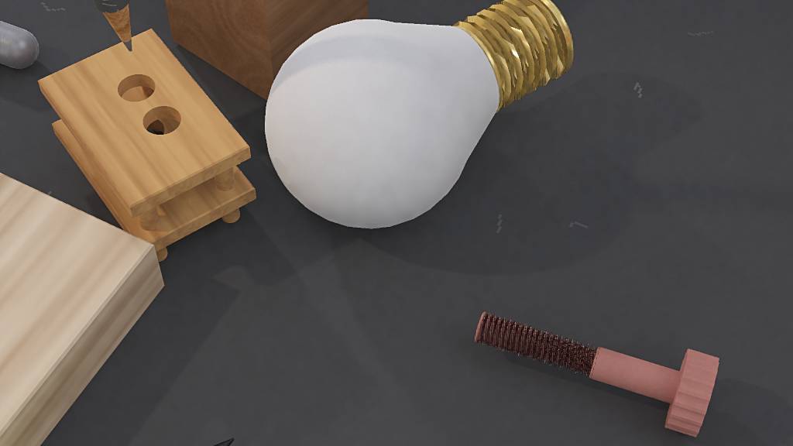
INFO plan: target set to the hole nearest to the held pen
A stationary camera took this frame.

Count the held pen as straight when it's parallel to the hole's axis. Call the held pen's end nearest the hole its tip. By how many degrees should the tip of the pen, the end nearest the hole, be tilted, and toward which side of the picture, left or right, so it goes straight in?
5° to the left

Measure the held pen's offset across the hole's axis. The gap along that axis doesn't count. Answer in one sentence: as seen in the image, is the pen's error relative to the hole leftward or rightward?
Its error is rightward.

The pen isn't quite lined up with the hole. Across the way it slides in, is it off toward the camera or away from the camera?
toward
